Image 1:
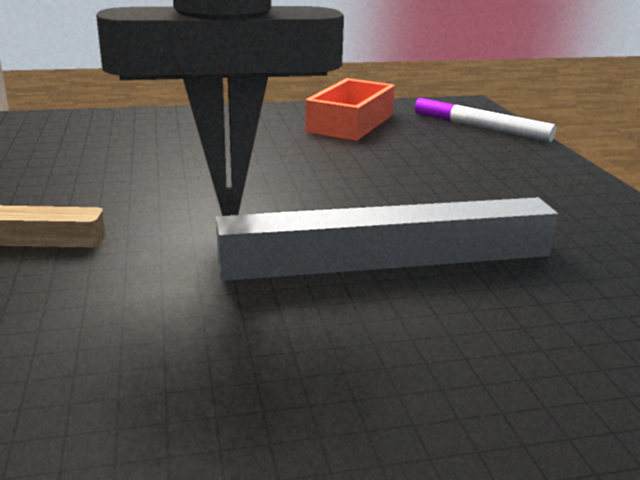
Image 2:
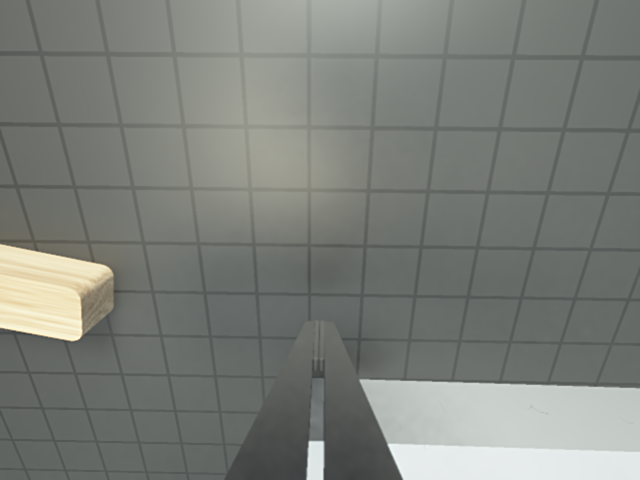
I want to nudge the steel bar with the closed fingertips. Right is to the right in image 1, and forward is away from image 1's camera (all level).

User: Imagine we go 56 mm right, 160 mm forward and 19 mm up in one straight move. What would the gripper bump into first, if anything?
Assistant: Nothing
